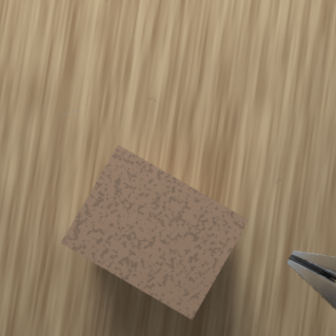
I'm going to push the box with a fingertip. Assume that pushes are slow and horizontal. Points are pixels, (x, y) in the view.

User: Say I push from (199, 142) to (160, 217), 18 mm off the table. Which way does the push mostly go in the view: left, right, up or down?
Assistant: down

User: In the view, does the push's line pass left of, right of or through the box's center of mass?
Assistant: Through it

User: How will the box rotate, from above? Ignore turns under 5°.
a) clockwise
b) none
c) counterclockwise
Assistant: b
